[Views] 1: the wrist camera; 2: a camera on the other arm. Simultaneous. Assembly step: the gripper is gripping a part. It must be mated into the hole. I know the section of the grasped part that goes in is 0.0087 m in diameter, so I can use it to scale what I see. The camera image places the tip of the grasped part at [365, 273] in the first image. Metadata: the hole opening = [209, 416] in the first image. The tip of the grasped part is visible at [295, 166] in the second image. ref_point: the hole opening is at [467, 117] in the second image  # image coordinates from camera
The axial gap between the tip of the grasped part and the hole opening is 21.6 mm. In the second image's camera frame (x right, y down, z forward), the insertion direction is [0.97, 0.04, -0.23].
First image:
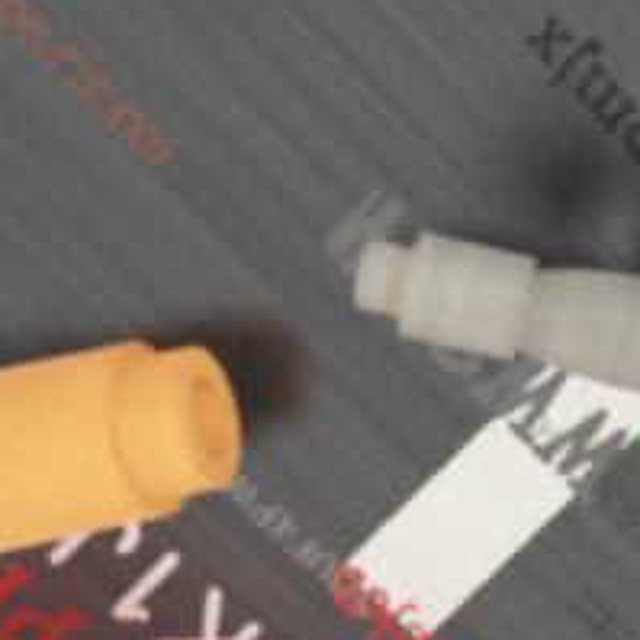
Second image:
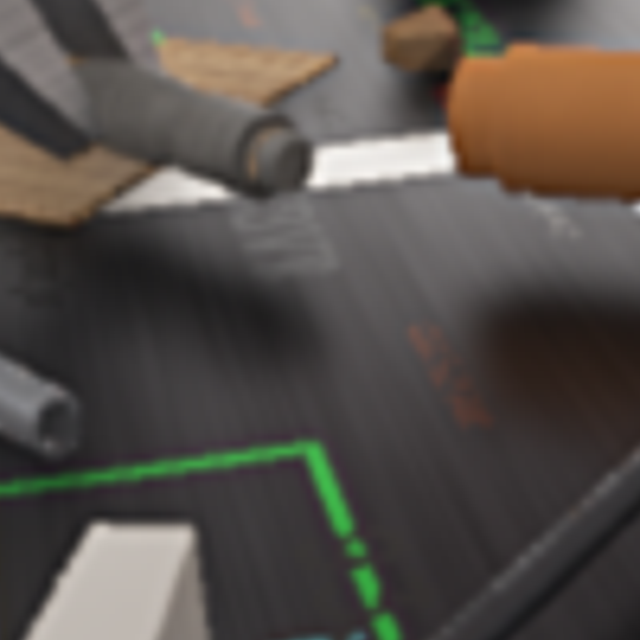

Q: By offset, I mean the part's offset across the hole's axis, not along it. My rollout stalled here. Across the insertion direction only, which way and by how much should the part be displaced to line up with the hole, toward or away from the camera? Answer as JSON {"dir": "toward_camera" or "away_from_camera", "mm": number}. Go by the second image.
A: {"dir": "away_from_camera", "mm": 10.4}
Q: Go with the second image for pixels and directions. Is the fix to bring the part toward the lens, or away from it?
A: Away from the lens, 10.4 mm.
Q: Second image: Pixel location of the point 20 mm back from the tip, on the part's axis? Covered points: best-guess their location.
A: [204, 135]
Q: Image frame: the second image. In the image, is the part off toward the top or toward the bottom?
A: Bottom
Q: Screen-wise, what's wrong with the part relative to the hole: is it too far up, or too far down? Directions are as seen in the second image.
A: It's too far down on the screen.
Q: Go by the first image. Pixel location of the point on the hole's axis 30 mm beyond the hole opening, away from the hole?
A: [451, 365]
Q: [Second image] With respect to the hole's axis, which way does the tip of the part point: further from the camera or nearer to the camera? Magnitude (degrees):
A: 23° nearer
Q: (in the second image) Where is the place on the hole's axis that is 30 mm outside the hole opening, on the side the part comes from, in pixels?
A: [274, 104]
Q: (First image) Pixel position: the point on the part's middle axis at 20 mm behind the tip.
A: [522, 309]
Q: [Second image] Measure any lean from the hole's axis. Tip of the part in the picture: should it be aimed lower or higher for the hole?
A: higher
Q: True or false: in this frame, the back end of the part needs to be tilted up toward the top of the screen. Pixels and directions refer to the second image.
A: False
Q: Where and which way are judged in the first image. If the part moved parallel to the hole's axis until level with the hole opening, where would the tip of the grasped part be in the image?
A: [194, 309]
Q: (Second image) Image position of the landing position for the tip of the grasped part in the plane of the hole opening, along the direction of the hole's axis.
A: [439, 177]
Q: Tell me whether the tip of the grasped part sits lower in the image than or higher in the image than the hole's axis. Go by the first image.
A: Higher
